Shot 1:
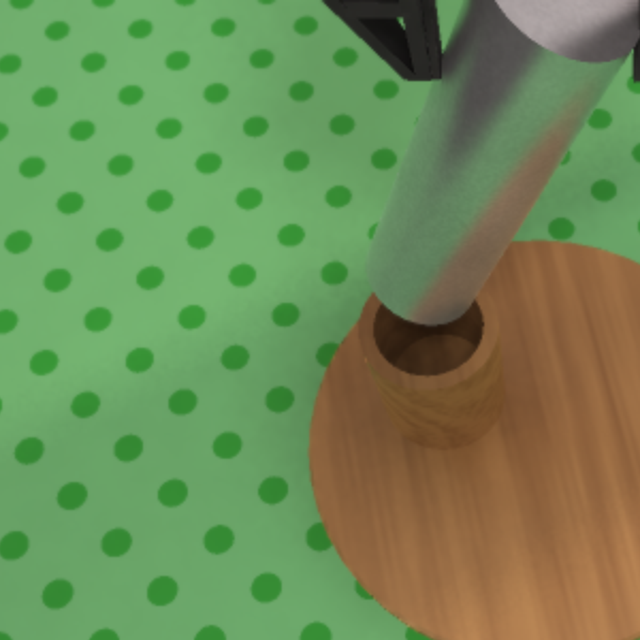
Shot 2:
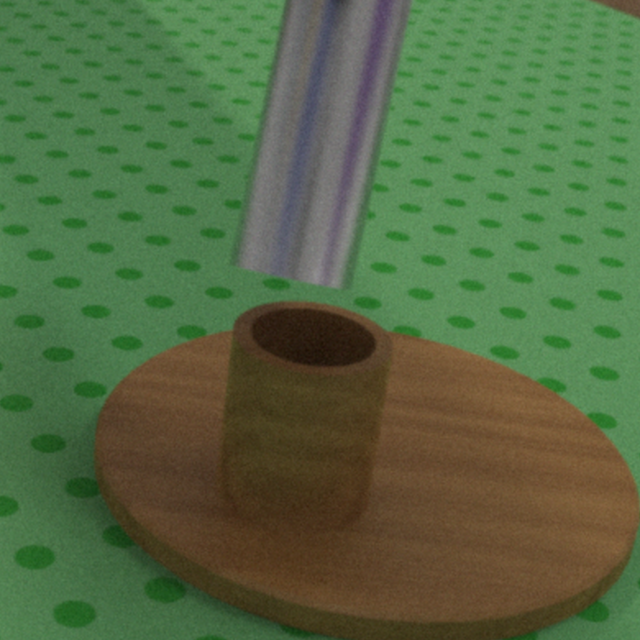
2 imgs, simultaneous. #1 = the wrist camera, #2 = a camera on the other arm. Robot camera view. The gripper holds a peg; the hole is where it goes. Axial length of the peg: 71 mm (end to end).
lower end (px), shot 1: (422, 273)
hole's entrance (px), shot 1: (428, 326)
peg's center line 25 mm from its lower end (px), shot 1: (459, 199)
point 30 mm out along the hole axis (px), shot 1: (407, 240)
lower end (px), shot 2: (290, 276)
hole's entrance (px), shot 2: (313, 336)
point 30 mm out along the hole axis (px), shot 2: (334, 185)
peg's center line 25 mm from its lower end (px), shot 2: (318, 142)
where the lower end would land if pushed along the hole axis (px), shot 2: (283, 330)
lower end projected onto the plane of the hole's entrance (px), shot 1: (428, 302)
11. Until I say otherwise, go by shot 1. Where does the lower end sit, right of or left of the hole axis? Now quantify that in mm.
1.2 mm right
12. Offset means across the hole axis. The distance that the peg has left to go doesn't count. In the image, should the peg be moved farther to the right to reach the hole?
No
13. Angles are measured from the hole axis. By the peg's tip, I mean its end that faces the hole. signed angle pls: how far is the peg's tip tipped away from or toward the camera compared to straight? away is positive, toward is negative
+6°
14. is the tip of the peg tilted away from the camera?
yes
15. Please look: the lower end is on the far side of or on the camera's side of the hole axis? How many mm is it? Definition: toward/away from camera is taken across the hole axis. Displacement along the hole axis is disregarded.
5.5 mm to the far side
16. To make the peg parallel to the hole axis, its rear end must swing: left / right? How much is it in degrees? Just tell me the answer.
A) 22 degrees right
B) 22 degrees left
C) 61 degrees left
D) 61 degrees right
B
